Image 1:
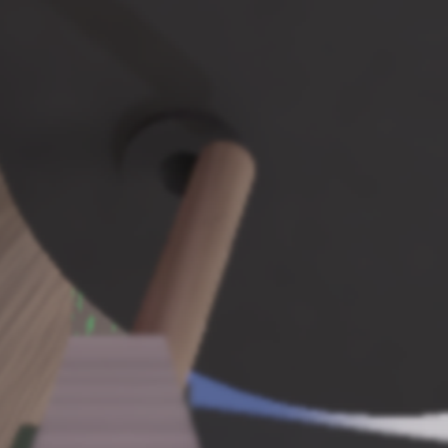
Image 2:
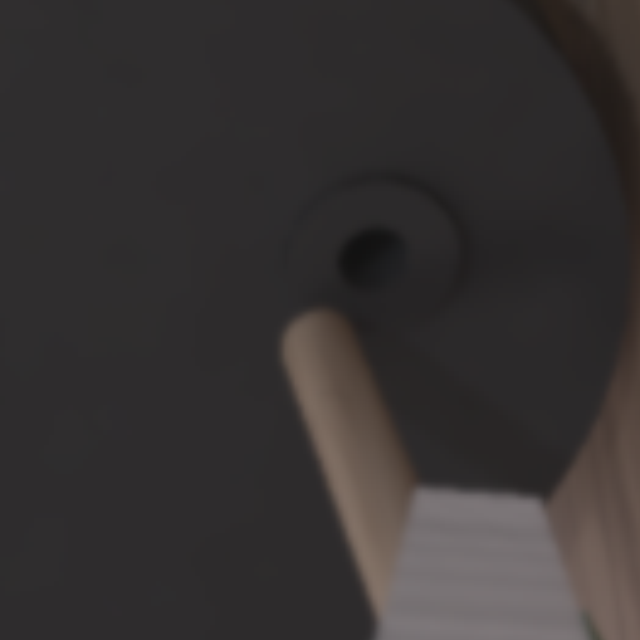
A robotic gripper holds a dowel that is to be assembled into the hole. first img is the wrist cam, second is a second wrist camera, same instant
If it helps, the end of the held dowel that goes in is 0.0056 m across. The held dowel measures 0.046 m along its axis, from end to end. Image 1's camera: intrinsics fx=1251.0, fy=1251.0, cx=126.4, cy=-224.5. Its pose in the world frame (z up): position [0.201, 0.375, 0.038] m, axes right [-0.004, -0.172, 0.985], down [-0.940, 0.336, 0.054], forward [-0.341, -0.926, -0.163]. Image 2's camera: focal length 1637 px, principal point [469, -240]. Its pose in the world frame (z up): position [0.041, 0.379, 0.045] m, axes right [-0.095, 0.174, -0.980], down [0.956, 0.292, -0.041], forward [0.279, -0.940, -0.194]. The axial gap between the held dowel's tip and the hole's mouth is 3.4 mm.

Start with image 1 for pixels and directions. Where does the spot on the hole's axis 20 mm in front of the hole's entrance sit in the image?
[158, 315]
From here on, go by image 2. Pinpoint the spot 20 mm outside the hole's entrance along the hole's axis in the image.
[409, 429]
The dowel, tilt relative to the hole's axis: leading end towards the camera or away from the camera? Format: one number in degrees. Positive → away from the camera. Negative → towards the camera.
2
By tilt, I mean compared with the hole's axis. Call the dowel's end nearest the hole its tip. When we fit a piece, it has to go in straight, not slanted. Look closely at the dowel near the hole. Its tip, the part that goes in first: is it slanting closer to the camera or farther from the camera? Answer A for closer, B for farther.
B
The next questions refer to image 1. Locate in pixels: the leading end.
[228, 161]
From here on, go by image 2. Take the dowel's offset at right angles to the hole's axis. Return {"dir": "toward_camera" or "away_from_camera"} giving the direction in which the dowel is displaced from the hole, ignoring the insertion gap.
{"dir": "away_from_camera"}
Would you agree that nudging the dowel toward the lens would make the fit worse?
No
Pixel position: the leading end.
[316, 339]
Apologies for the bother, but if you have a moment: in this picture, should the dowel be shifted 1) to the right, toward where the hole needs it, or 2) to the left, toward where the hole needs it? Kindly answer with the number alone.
1
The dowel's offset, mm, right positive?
-5.5 mm
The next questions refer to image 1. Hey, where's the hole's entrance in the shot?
[186, 175]
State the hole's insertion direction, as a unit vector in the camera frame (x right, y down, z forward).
[0.17, -0.34, 0.93]
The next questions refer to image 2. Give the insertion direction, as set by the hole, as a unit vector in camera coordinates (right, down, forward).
[-0.17, -0.29, 0.94]
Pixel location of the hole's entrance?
[374, 259]
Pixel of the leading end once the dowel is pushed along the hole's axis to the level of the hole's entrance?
[312, 313]
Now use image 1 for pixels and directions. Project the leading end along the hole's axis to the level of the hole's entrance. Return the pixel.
[231, 141]
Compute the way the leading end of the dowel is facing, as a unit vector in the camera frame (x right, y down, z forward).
[0.30, -0.38, 0.87]
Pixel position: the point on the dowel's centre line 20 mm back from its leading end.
[174, 312]
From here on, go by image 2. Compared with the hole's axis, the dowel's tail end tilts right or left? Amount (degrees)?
Right, 8°
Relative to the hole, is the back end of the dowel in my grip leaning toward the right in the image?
Yes
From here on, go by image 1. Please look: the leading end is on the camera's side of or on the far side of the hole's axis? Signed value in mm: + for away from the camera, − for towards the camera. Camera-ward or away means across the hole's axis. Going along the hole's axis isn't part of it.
-5.4
